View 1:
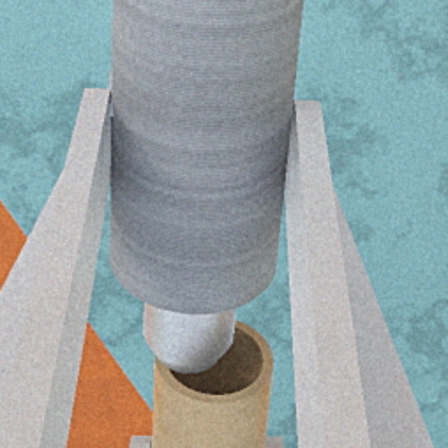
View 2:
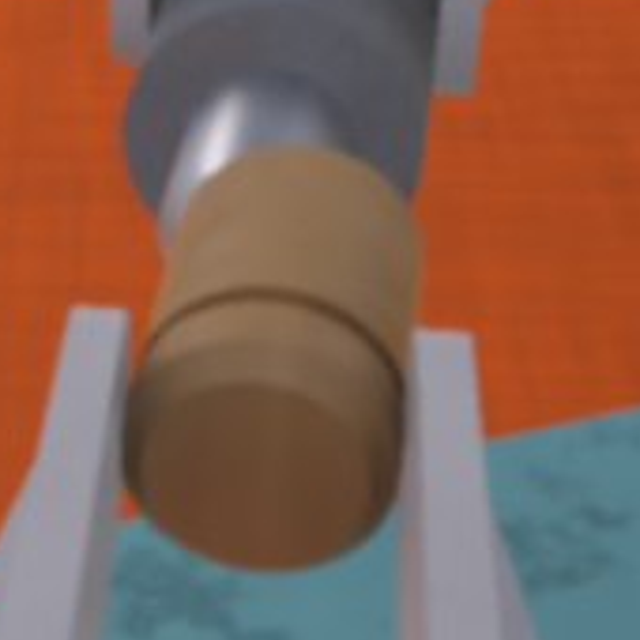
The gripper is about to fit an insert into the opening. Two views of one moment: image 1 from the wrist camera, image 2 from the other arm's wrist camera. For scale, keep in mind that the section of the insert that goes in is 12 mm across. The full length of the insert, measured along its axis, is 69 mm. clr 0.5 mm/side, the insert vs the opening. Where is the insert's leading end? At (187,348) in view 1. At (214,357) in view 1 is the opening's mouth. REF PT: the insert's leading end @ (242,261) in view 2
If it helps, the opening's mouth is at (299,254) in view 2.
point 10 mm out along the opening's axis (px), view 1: (218,299)
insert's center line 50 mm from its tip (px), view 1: (206,18)
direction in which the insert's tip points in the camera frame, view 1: [-0.04, 0.88, 0.47]
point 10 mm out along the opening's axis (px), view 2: (314,178)
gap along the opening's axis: 0.02 cm
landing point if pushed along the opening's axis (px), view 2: (242,262)
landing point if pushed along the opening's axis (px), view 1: (187,349)

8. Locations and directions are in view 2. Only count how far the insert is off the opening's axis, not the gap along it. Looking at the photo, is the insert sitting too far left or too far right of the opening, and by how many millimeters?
Too far left, 3.4 mm

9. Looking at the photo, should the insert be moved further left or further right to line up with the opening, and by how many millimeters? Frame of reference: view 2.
Further right, 3.4 mm

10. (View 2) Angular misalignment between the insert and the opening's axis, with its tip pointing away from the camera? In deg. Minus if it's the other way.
0

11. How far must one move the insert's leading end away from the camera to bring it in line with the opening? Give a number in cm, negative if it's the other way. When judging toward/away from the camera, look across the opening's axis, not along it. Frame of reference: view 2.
-0.15

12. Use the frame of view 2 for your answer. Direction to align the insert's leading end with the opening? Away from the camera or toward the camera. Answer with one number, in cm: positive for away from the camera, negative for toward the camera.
-0.15
